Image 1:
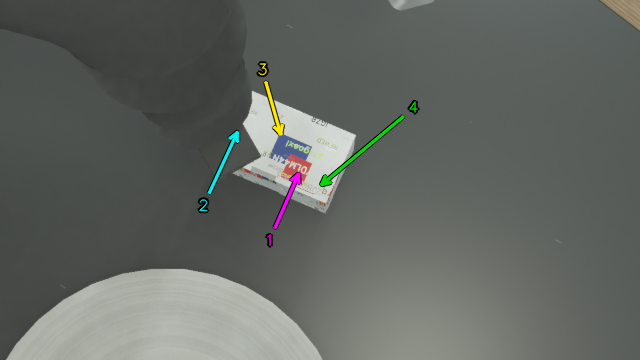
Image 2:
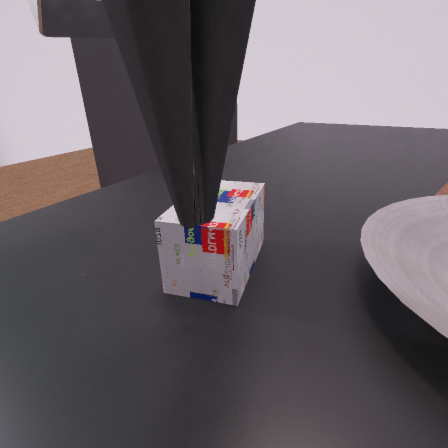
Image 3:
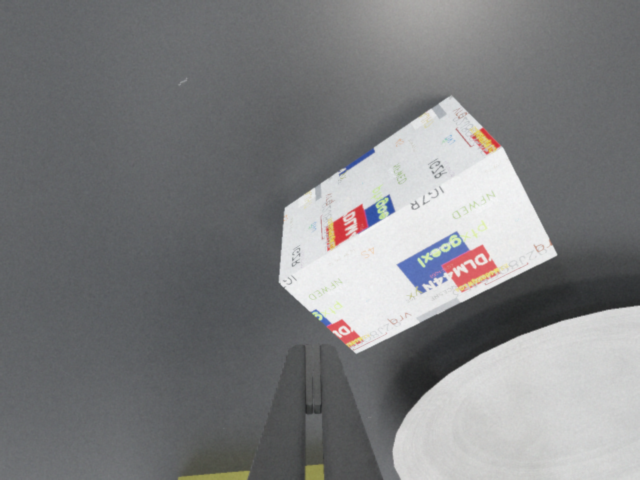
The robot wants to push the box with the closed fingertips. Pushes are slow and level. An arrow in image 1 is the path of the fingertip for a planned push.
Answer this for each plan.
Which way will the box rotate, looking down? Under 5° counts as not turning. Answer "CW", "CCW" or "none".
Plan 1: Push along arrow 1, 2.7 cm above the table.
CCW
